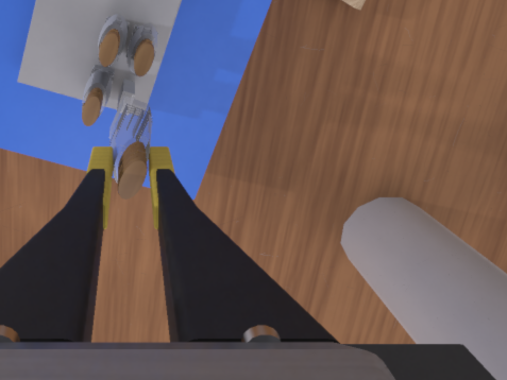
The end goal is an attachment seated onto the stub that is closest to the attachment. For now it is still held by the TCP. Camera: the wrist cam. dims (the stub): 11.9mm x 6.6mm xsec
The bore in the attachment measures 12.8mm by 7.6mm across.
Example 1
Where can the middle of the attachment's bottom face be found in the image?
(129, 116)
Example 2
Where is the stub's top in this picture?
(125, 104)
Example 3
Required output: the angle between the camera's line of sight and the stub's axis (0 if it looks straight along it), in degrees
19°
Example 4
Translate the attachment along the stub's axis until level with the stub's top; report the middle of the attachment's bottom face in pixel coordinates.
(129, 102)
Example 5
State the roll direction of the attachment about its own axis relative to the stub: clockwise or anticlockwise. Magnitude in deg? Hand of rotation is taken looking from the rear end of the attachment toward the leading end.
Clockwise, 6°
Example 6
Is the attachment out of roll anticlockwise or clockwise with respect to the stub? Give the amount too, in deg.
Clockwise, 6°
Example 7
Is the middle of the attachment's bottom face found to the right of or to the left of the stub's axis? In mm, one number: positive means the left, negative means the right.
-2
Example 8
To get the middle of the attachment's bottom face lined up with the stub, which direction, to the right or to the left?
Left
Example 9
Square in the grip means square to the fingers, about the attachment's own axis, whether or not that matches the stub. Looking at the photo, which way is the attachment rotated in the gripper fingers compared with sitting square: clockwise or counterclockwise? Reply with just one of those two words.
clockwise
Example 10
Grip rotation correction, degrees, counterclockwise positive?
+23°
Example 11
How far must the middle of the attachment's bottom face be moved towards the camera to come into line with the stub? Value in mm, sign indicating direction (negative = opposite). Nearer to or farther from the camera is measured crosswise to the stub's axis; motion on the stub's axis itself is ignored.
-1
